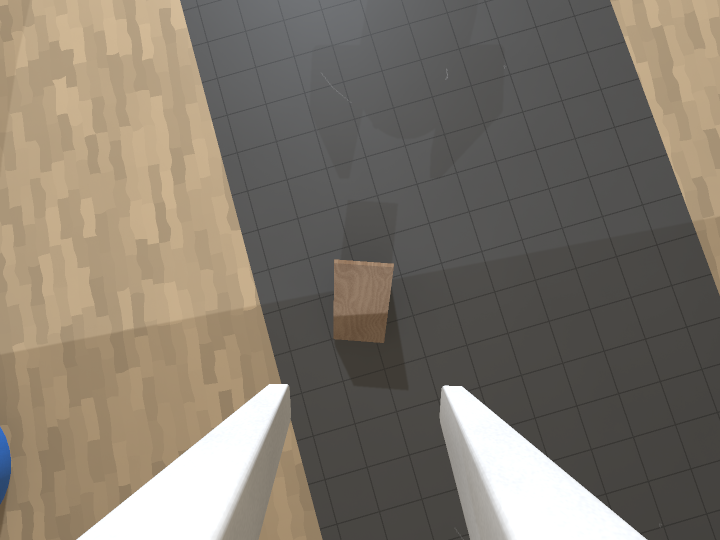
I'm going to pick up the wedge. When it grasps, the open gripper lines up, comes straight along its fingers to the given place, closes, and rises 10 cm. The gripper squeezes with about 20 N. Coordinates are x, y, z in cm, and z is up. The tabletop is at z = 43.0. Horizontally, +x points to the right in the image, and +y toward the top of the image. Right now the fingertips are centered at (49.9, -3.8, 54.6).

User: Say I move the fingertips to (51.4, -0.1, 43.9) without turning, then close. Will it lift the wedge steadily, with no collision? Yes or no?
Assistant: No
